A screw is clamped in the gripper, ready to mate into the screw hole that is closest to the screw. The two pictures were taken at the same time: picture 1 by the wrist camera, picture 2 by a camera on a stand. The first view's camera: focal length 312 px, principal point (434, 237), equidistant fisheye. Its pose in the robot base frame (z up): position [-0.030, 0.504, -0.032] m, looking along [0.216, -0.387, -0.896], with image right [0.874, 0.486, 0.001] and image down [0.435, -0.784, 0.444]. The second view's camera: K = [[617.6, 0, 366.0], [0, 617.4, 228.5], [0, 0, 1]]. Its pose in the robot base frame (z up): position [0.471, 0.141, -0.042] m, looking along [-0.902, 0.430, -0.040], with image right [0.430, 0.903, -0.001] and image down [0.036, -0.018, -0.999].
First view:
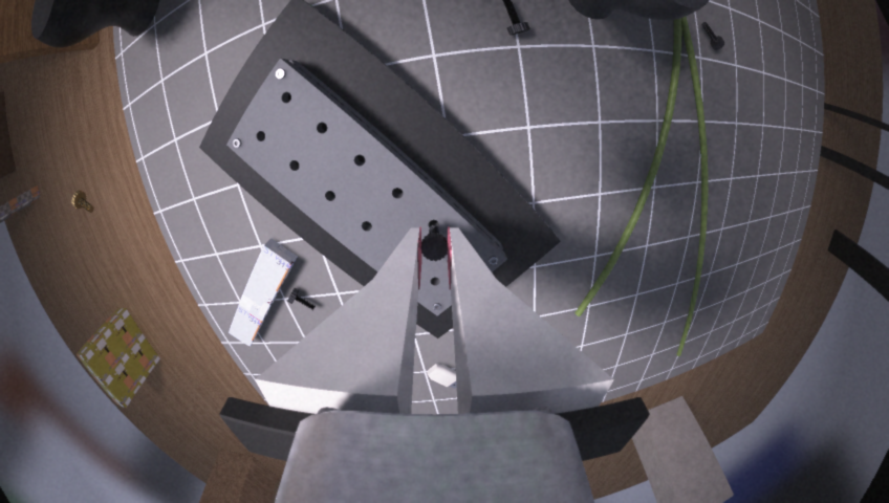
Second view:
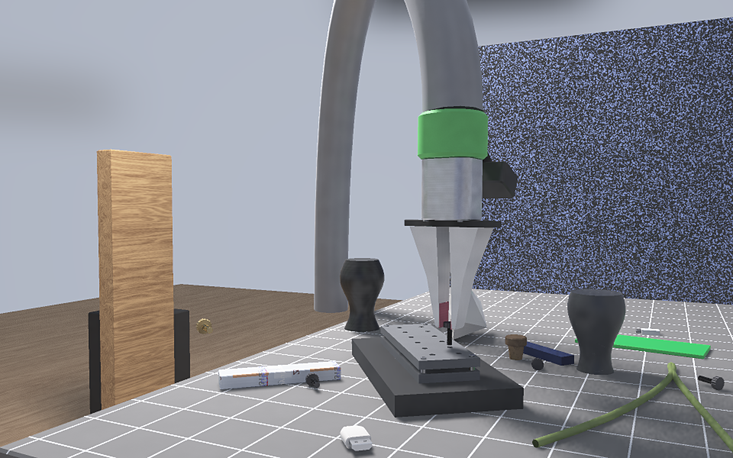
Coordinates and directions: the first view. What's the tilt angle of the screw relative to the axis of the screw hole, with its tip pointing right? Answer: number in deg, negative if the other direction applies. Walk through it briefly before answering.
Tip at (434, 229)
20 mm back along its center line: (434, 248)
If it were straight, that would be at (434, 249)
The difference has a component of 0.6 px right
At about 2.32 px/mm, that's 0.6 / 2.32 = 0.3 mm
Its tail end leans asin(0.3 / 20) = 1° that way, so its tip points left
=> -1
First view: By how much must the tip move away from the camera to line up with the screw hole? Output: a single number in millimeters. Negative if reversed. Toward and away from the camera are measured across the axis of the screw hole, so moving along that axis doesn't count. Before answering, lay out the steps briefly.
The first view: tip at (434, 229), screw hole at (433, 224)
The second view: tip at (449, 344), screw hole at (449, 347)
Let g be the gap along the axis, d the offset away from the first view's camera, and s the offset to the right in the first view
s ≈ 0.1 mm
In the first view it looks 2.3 mm out along the axis: 0.41 g + 0.91 d = 2.3
In the second view it looks 2.1 mm out along the axis: 0.97 g - 0.2 d - 0.11 s = 2.1
Solving: g = 2.5 mm, d = 1.4 mm
=> -1.4
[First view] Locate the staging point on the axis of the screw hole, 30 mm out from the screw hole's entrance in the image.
(433, 254)
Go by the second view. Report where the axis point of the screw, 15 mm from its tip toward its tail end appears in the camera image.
(449, 328)
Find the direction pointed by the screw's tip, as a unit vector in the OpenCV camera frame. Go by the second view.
[-0.02, 1.00, 0.04]
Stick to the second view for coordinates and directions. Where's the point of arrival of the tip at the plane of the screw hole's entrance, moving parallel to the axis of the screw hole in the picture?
(449, 347)
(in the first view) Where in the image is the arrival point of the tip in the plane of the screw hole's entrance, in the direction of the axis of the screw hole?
(434, 227)
